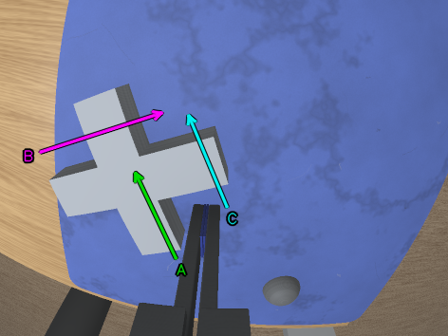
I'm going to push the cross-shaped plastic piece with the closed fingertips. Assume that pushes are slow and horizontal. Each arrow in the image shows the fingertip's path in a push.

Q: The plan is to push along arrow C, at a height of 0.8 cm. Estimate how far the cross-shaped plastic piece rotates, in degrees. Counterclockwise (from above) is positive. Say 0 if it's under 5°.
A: 39
